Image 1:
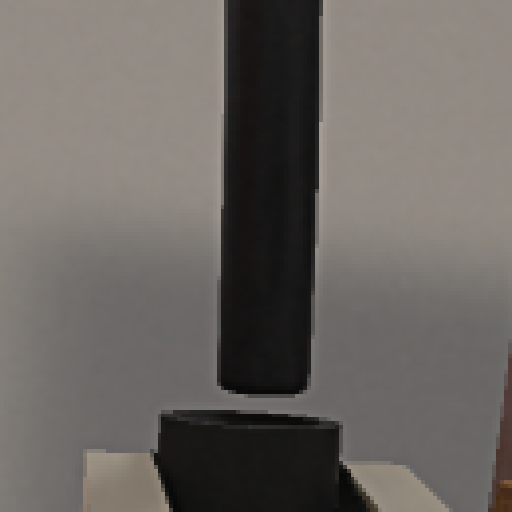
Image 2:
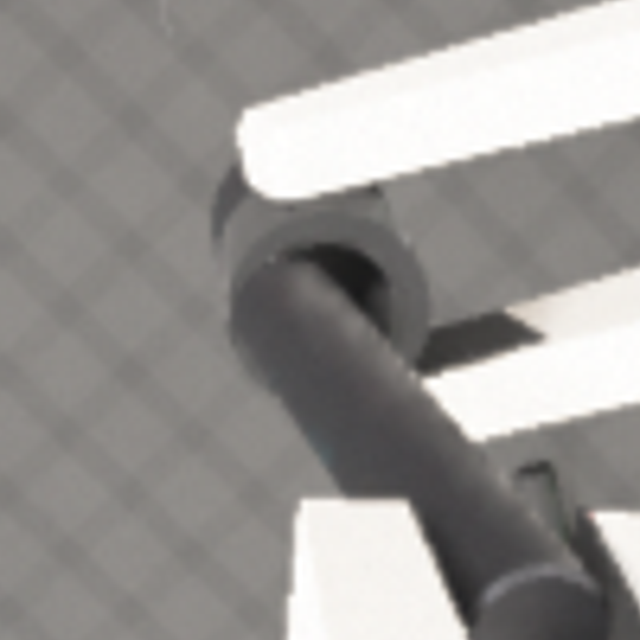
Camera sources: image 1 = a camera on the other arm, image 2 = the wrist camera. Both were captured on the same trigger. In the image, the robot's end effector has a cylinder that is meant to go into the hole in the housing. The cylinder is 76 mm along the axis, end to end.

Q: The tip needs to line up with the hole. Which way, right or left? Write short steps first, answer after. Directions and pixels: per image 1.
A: Tip at (262, 387), hole at (250, 419)
Gap along the axis ≈ 3.1 mm
Pushed straight in, it lands at (260, 416)
Its miss has a component of 9.9 px right
Scale that way ≈ 9.38 px/mm
Offset = 9.9 / 9.38 = 1.1 mm
So: Left

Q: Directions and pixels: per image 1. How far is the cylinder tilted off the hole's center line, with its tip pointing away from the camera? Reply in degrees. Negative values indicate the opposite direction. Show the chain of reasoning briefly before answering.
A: If it were straight, the cylinder would be seen about 86° from end-on
It's seen about 78° from end-on
Its back end leans 86 - 78 = 8° closer to the camera, so its tip points farther from the camera
So: 8

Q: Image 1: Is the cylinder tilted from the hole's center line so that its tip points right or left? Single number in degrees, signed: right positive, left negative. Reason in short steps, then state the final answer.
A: Tip at (262, 387)
30 mm back along its center line: (272, 105)
If it were straight, that would be at (275, 108)
The difference has a component of 3.4 px left
At about 9.43 px/mm, that's 3.4 / 9.43 = 0.4 mm
Its back end leans asin(0.4 / 30) = 1° that way, so its tip points right
So: 1

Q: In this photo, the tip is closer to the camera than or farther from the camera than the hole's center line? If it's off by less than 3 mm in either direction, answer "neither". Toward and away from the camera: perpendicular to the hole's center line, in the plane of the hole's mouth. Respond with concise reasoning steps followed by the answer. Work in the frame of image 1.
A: Image 1: tip at (262, 387), hole at (250, 419)
Image 2: tip at (287, 310), hole at (329, 311)
Let g be the gap along the axis, d the offset away from image 1's camera, and s the offset to the right in image 1
s ≈ 1.1 mm
In image 1 it looks 3.5 mm out along the axis: 1.0 g + 0.09 d = 3.5
In image 2 it looks -3.6 mm across the axis (right is positive): -0.95 d + 0.3 s = -3.6
Solving: g = 3.1 mm, d = 4.1 mm
So: Farther
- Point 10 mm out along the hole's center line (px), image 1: (256, 323)
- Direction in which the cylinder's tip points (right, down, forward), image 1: [0.00, 0.97, 0.25]
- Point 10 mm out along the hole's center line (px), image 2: (338, 341)
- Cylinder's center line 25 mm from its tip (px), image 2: (350, 393)
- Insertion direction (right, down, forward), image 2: [0.01, -0.35, 0.94]
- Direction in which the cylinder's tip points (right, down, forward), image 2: [-0.13, -0.35, 0.93]
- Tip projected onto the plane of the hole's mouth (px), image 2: (284, 302)
